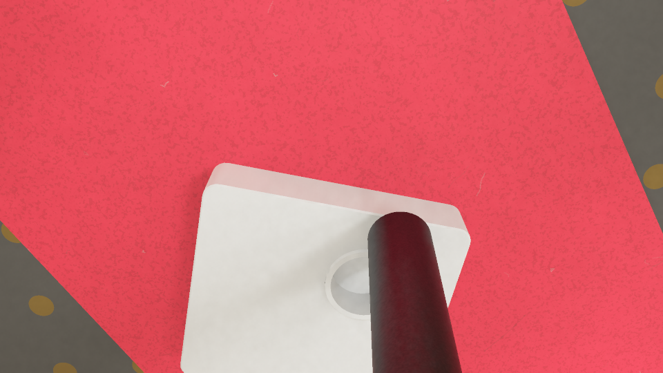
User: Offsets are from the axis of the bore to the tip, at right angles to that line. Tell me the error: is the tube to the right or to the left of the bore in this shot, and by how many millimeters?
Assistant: To the right, 14 millimeters
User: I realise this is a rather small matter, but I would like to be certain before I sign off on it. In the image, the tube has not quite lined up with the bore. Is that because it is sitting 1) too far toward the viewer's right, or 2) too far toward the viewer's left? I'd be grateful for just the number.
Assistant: 1
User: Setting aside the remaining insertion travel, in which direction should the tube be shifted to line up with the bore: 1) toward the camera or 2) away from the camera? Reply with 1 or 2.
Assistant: 2
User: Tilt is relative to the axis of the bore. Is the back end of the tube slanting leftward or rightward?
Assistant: It slants leftward.
